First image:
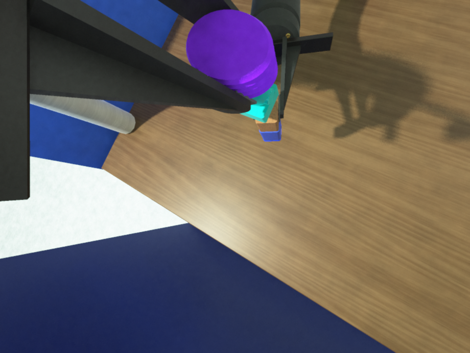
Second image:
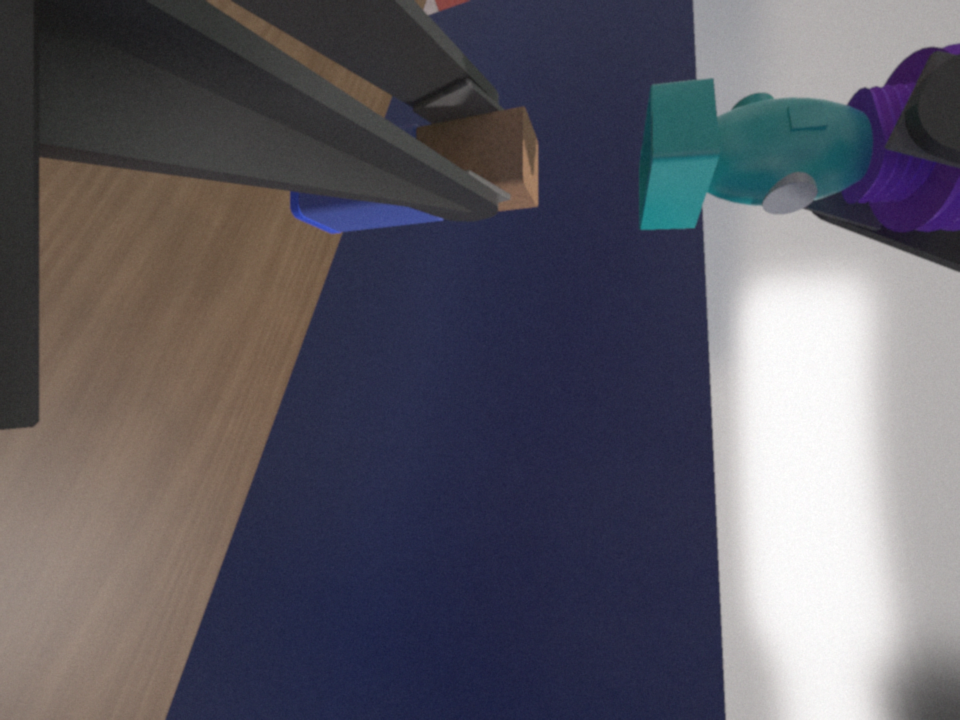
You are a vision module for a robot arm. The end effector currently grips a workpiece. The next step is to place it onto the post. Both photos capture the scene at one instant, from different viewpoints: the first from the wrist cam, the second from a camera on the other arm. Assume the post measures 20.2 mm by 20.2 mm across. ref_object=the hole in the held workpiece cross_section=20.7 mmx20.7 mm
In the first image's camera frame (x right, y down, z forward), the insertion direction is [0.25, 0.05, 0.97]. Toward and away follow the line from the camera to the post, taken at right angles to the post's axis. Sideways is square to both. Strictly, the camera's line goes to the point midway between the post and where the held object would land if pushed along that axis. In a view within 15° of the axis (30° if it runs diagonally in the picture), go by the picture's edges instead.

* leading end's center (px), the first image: [258, 103]
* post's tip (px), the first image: [266, 112]
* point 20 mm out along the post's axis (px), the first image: [263, 103]
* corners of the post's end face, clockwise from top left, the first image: [255, 102], [277, 100], [277, 122], [255, 123]
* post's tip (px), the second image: [531, 160]
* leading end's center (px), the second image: [644, 161]
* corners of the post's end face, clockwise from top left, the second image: [523, 102], [537, 141], [537, 208], [523, 181]
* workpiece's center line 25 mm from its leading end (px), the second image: [752, 153]
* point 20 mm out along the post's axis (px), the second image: [606, 148]
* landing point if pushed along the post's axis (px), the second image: [533, 177]
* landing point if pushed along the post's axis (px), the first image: [262, 115]
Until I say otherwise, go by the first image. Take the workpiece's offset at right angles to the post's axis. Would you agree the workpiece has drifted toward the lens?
Yes
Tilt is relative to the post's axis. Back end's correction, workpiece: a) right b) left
a
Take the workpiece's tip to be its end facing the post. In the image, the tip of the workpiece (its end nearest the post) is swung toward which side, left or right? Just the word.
right
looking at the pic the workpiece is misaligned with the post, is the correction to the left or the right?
to the right
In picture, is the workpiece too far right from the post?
No
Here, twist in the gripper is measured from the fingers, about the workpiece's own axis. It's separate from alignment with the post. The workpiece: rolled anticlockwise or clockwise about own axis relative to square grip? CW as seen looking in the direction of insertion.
clockwise
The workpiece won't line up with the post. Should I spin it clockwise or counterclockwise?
Spin it 23° counterclockwise.
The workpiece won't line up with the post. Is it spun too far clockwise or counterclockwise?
It's spun 23° too far clockwise.
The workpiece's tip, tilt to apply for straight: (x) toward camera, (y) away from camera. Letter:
x
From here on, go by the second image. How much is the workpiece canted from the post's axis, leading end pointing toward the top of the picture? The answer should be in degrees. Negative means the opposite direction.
4
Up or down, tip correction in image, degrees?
Down 4°
